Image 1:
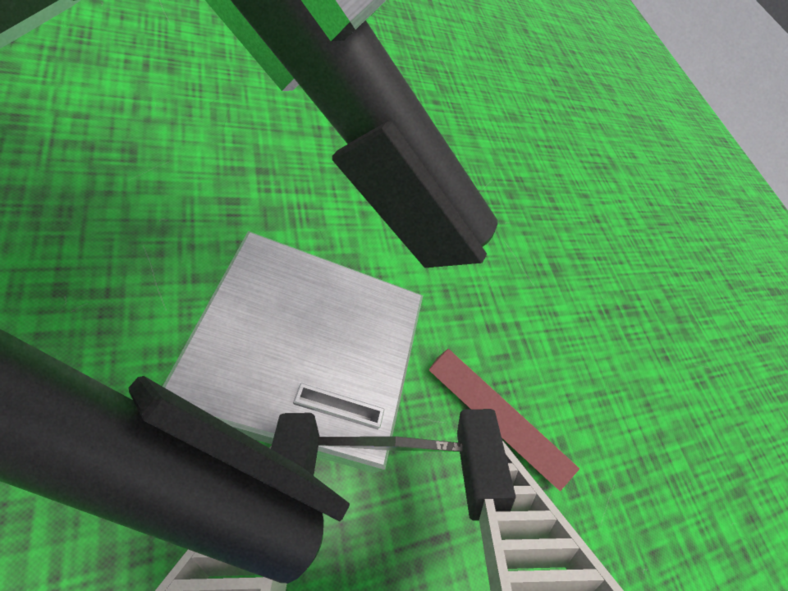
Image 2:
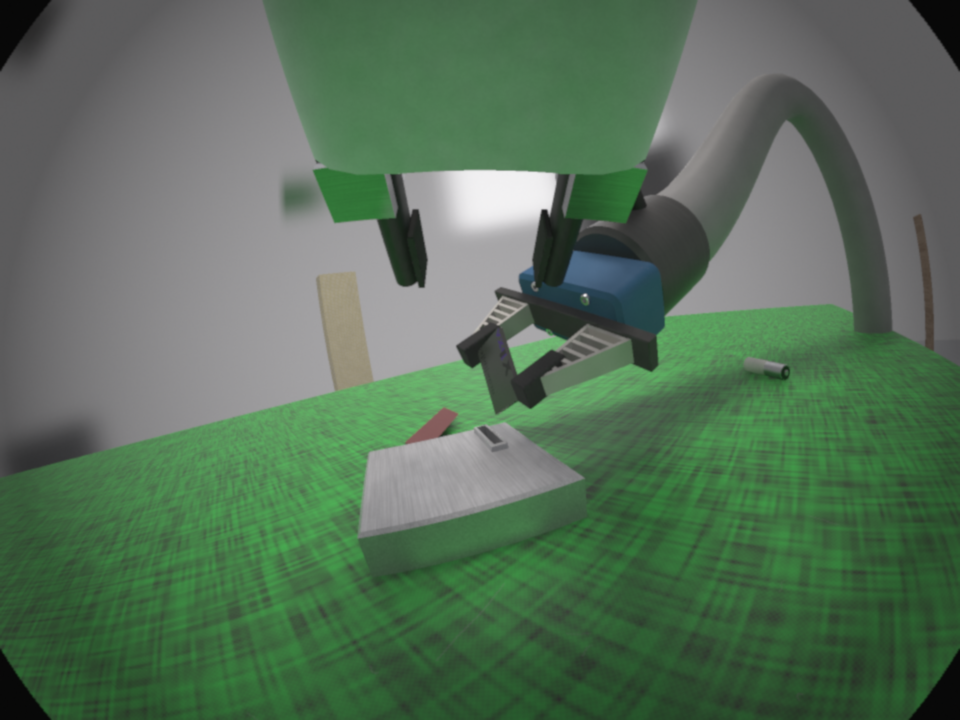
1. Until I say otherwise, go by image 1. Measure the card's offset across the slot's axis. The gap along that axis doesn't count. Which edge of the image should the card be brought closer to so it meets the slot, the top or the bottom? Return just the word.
top
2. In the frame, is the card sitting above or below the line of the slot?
Below
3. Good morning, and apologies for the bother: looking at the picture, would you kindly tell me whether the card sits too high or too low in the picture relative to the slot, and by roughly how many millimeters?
Too low, by 12 mm
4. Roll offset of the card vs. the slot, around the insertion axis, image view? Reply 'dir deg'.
ccw 13
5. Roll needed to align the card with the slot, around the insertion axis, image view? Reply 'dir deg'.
cw 13
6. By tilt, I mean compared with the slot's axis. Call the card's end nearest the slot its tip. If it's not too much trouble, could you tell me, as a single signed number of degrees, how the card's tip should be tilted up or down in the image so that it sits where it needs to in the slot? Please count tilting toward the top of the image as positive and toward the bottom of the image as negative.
-6°
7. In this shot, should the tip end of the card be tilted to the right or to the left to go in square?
It should be tilted to the right.
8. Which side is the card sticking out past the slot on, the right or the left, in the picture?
right
